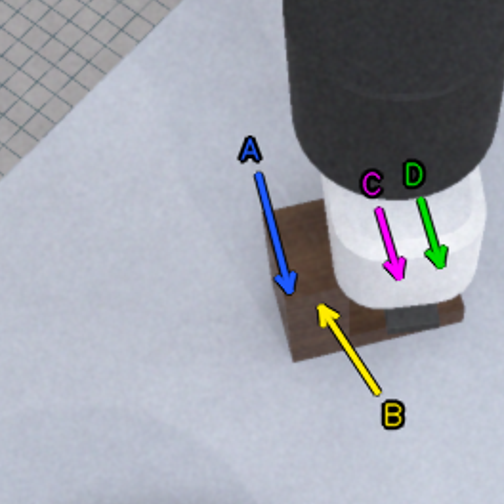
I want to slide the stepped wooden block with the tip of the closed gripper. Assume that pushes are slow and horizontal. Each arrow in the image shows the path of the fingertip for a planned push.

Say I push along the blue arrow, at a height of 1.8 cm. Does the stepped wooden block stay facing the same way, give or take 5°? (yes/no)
no
